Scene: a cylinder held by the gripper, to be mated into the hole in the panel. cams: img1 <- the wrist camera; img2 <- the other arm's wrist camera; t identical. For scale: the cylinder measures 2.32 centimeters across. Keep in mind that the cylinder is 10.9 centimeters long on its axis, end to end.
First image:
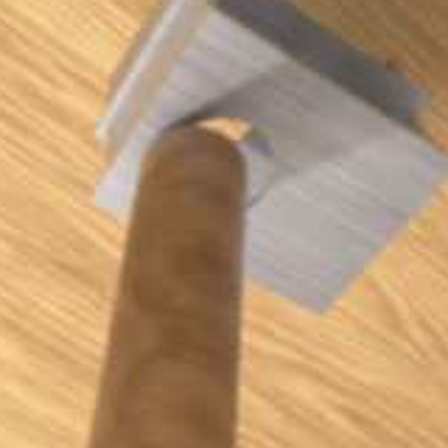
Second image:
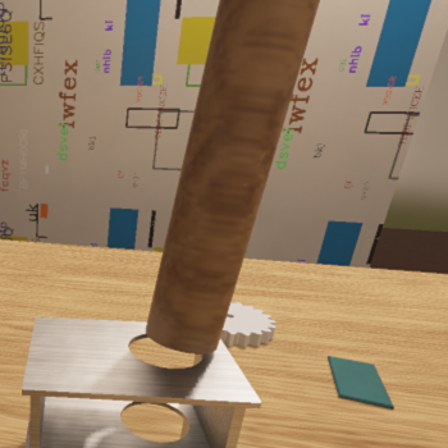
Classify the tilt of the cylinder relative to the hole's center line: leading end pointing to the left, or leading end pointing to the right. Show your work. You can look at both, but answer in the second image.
Leading end at x=180, y=337
50 mm back along its center line: x=221, y=180
If it were straight, that would be at x=206, y=180
The difference has a component of 15.6 px to the right
At about 3.73 px/mm, that's 15.6 / 3.73 = 4.2 mm
Its rear end leans asin(4.2 / 50) = 5° that way, so its leading end points to the left
Final answer: Left
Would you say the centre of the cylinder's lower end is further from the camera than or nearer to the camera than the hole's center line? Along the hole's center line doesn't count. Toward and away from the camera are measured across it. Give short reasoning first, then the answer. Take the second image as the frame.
The second image: leading end at x=180, y=337, hole at x=164, y=349
The first image: leading end at x=192, y=177, hole at x=218, y=170
Let g be the gap along the axis, d the offset away from the second image's camera, and s the offset to the right in the second image
s ≈ 4.3 mm
In the second image it looks 4.6 mm out along the axis: 0.89 g + 0.46 d - 0.01 s = 4.6
In the first image it looks -5.6 mm across the axis (right is positive): -0.82 d - 0.57 s = -5.6
Solving: g = 3.2 mm, d = 3.8 mm
Final answer: Further
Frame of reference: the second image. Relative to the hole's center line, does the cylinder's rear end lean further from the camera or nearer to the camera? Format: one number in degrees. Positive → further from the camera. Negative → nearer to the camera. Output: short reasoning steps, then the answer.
If it were straight, the cylinder would be seen about 64° from end-on
It's seen about 68° from end-on
Its rear end leans 68 - 64 = 4° further from the camera, so its leading end points nearer to the camera
Final answer: 4
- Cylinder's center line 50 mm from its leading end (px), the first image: x=175, y=326
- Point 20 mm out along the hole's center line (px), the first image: x=225, y=224
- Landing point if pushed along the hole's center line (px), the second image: x=179, y=346
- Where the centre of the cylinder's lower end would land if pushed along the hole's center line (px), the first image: x=192, y=168
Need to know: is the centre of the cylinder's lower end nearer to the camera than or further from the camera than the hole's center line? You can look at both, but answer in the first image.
Nearer
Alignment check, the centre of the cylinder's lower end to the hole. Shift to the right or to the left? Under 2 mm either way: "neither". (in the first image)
Right
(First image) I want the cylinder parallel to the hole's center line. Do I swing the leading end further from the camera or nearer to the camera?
Nearer
